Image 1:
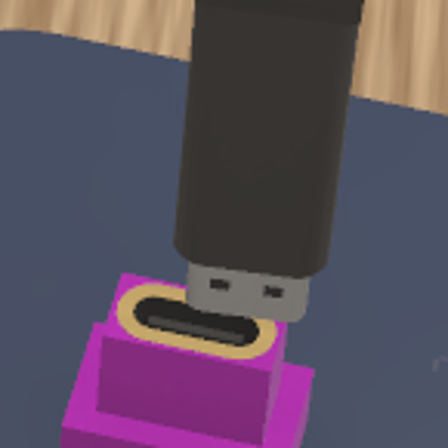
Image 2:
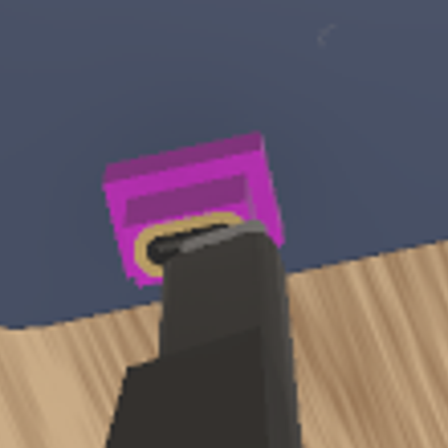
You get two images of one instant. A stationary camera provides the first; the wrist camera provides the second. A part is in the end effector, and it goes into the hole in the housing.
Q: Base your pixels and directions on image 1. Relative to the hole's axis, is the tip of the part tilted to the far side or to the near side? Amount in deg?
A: far side, 2.5°

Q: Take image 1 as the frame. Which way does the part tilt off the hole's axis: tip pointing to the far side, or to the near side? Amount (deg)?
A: far side, 2.5°

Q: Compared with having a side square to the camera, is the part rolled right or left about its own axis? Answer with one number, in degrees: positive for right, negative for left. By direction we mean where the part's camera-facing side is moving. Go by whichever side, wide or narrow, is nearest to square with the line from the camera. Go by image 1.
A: -2.0

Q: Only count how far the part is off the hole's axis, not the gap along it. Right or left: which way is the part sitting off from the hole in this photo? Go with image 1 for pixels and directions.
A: right

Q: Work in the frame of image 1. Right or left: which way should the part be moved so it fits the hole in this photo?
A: left

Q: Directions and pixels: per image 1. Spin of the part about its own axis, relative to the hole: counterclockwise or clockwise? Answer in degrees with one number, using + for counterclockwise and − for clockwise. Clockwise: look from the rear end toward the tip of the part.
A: 5.6

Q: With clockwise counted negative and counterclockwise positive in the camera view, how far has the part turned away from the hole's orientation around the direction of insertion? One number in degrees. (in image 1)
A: +5.6°
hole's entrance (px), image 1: (196, 321)
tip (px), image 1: (245, 305)
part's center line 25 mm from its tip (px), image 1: (272, 59)
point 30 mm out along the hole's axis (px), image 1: (228, 12)
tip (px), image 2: (223, 240)
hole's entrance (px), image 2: (192, 244)
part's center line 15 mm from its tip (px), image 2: (225, 311)
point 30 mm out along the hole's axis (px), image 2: (184, 385)
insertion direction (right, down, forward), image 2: [0.00, -0.22, 0.97]
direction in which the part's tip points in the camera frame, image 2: [-0.01, -0.26, 0.96]
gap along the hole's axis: 2.1 mm
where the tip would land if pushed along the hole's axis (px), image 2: (223, 231)
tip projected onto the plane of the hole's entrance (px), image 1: (243, 325)

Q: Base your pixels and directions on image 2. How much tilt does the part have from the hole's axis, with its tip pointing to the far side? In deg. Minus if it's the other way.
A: -2.3

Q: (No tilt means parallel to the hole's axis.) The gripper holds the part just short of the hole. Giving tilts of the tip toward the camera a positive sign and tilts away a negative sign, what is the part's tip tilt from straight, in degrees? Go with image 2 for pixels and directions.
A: +2.3°
